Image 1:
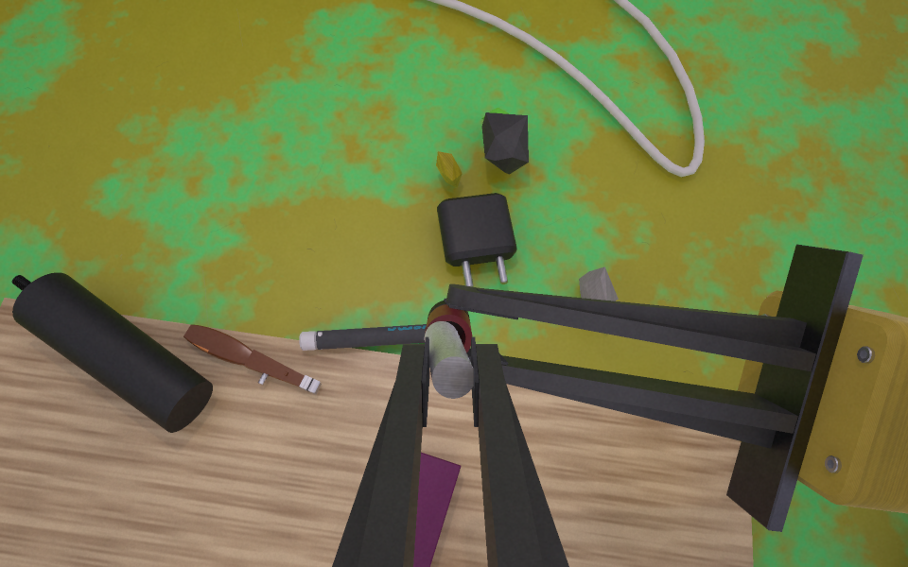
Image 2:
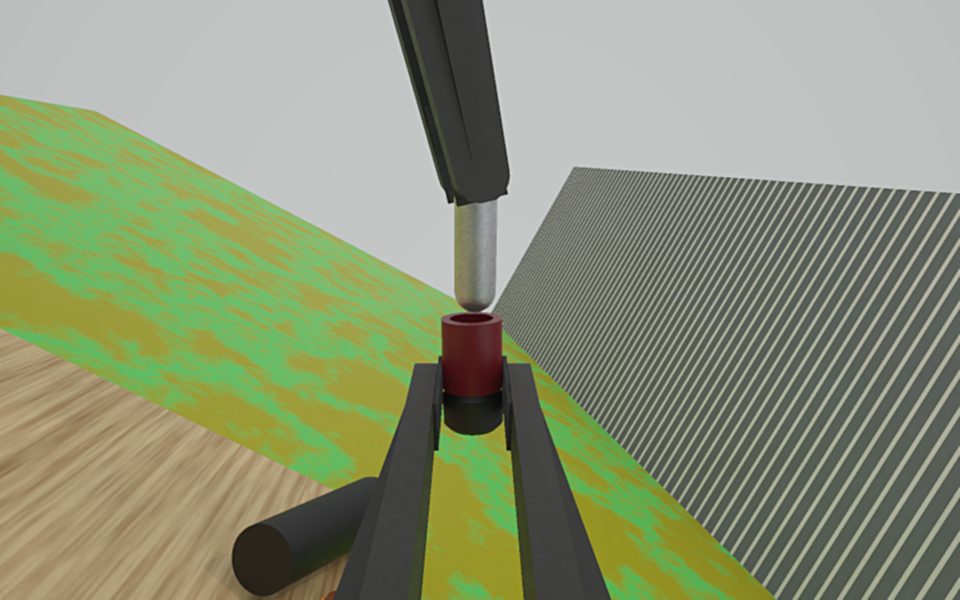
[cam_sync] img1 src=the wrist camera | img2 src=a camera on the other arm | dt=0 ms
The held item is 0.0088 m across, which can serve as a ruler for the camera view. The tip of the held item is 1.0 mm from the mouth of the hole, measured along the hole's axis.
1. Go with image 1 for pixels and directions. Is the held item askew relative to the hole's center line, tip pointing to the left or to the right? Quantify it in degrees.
left, 5°

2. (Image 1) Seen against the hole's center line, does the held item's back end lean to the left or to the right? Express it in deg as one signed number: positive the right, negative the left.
+5

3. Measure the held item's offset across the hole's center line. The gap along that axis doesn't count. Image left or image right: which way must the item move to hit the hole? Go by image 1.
Image right

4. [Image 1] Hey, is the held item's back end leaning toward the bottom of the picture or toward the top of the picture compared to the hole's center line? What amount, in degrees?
0°

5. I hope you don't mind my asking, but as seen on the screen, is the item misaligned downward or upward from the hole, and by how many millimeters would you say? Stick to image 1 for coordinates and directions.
Upward, 1.2 mm

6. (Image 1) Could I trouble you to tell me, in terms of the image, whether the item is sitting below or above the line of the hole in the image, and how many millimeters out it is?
Above, 1.2 mm
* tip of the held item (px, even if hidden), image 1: (440, 334)
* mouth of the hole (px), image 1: (448, 338)
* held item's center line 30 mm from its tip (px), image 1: (449, 365)
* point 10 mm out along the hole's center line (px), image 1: (448, 347)
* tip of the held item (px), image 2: (474, 311)
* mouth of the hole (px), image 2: (471, 318)
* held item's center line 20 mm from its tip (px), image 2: (475, 217)
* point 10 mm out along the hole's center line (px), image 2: (470, 270)
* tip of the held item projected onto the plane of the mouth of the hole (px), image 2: (474, 315)
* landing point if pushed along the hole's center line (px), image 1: (440, 333)
